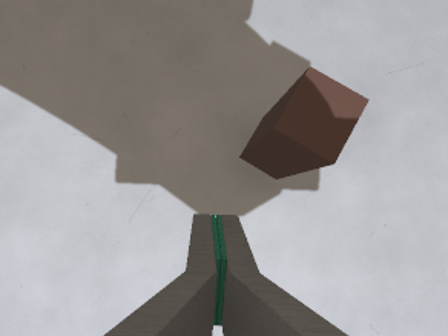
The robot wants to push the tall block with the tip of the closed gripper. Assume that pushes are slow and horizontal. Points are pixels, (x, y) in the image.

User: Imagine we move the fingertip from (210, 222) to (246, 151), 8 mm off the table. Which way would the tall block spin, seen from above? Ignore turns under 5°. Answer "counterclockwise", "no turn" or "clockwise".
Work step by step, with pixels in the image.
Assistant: In the image, it goes mostly up.
The center of mass is at (289, 135). Projected to the push's height, it's at (272, 146).
The push's line passes left of the center of mass.
Pushing up, left of the center of mass, turns it clockwise.
Answer: clockwise
